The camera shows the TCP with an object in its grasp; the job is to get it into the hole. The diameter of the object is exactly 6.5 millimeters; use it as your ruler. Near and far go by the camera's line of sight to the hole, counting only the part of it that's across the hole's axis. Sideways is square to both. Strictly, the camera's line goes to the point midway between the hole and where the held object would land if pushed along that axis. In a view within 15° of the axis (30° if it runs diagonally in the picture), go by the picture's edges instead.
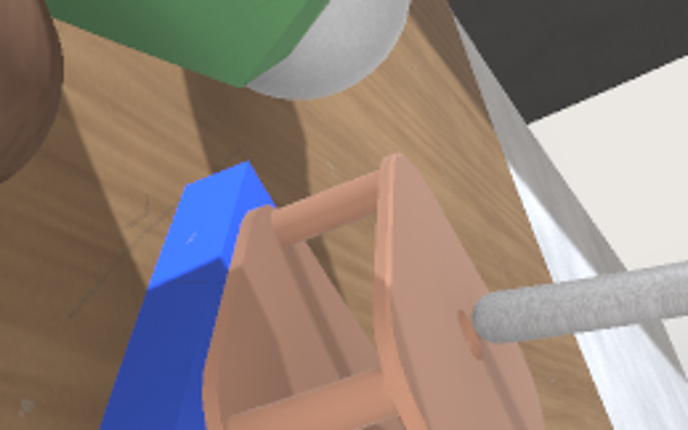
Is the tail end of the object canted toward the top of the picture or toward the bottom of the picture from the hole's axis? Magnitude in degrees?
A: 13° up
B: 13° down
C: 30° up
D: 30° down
B

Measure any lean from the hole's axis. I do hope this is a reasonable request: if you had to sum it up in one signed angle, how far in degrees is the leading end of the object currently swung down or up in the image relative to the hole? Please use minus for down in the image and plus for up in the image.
+13°

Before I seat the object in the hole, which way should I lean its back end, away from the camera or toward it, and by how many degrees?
Away from the camera, by 7 degrees.

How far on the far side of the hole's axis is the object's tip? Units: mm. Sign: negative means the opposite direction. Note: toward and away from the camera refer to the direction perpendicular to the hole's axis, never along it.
3.6

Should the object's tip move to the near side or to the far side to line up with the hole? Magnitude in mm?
3.6 mm to the near side

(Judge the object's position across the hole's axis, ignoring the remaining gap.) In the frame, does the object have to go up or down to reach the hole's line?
It has to go down in the frame.

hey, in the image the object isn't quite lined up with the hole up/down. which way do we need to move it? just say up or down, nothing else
down

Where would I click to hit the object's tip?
[473, 320]

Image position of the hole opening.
[470, 335]

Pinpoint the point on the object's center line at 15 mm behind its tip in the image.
[593, 303]

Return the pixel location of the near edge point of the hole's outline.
[464, 338]

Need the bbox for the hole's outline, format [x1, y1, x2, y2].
[457, 309, 482, 361]

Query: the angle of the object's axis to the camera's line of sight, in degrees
71

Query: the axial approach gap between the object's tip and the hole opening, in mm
0.3

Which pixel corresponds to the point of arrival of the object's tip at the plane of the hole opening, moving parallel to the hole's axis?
[471, 321]

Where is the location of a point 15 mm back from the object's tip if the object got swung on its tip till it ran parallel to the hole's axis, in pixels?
[587, 275]

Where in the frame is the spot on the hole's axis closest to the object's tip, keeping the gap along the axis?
[472, 334]

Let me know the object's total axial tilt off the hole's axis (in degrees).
15
